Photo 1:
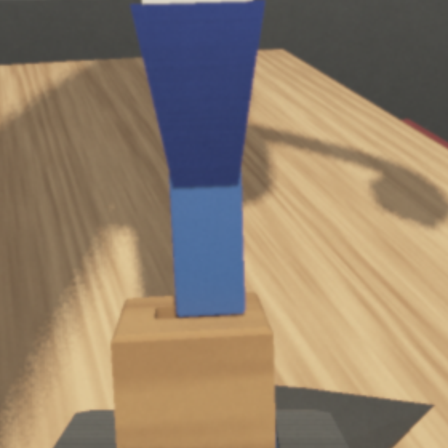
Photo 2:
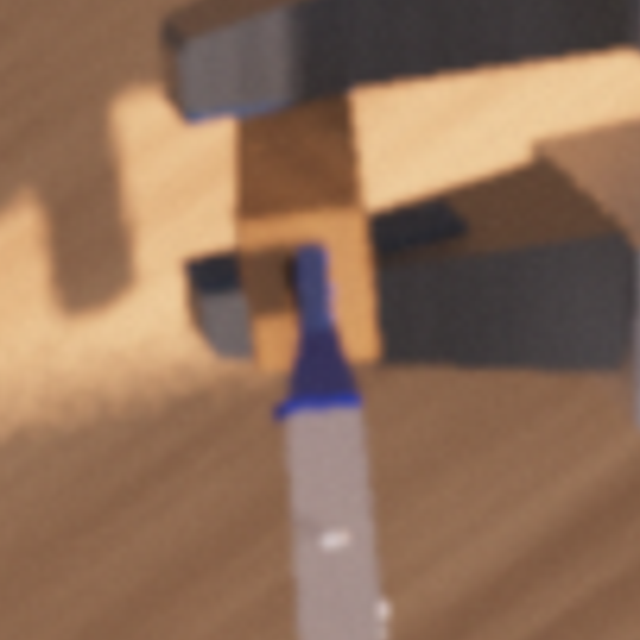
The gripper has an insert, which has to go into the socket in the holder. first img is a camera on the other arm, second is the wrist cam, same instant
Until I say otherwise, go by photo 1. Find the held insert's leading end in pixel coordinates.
(211, 309)

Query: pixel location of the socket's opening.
(192, 311)

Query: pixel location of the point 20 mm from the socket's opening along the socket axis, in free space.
(183, 68)

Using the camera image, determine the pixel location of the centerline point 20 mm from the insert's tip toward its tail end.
(200, 61)

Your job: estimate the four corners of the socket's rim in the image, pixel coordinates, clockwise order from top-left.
(155, 307), (227, 303), (230, 315), (153, 319)

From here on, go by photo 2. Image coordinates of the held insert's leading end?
(314, 276)

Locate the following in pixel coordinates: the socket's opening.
(306, 294)

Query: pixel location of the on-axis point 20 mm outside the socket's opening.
(311, 444)

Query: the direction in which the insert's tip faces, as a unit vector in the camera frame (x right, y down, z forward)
[-0.07, -0.68, 0.73]

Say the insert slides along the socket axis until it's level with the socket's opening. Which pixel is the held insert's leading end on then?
(314, 274)

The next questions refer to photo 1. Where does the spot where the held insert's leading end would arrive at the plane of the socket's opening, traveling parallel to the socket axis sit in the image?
(211, 314)

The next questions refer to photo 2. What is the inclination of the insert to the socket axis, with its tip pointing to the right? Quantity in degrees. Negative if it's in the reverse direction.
-1.1

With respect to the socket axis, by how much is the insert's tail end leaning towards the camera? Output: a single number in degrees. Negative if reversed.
-0.6

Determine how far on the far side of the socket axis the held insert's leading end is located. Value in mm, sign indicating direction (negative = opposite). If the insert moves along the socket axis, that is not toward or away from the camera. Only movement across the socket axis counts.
-1.6
